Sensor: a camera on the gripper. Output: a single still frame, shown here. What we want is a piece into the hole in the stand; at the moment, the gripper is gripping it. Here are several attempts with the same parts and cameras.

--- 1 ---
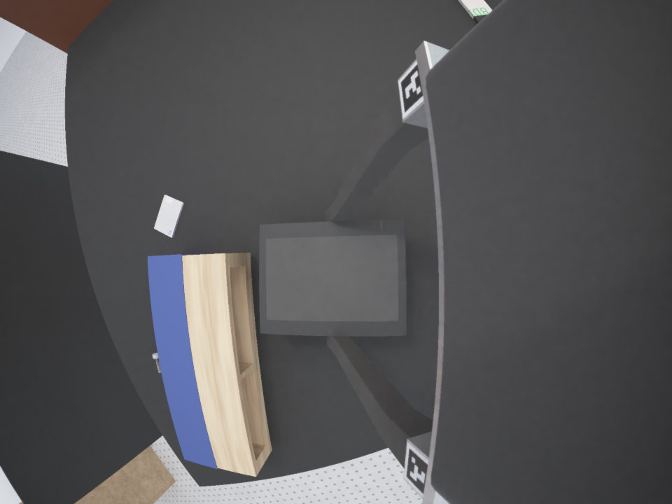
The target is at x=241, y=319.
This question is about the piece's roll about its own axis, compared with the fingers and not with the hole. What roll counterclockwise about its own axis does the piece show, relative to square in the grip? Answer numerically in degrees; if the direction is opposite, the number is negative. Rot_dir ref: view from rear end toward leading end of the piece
0.0

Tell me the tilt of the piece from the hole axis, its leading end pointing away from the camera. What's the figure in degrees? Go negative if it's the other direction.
-1.6
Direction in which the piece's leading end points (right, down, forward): [-0.99, 0.02, 0.12]

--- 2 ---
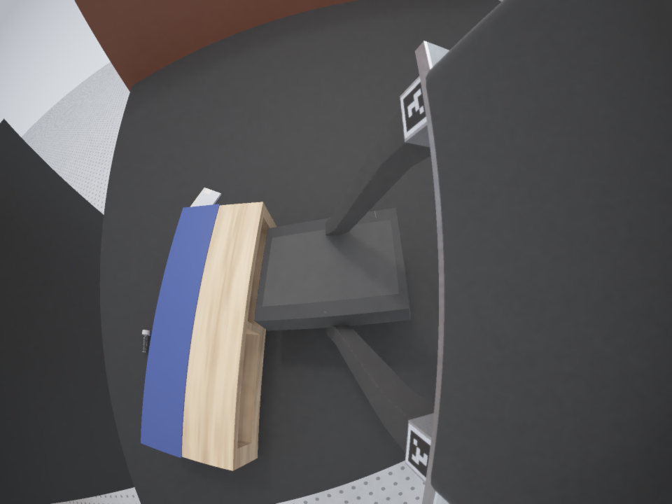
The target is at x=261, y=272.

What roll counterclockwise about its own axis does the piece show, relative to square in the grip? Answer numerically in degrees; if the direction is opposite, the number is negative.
-28.4

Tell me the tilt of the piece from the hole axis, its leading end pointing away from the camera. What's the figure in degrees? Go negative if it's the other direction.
+6.1
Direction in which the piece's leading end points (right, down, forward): [-0.97, 0.13, 0.22]

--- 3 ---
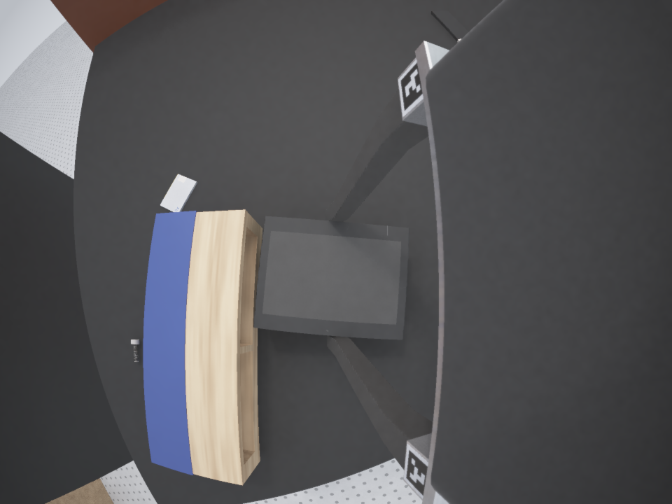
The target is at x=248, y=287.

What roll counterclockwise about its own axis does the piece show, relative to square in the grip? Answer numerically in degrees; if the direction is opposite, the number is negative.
-4.6

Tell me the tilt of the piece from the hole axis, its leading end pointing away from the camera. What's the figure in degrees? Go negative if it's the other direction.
-3.9
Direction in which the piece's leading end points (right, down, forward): [-1.00, -0.08, -0.01]
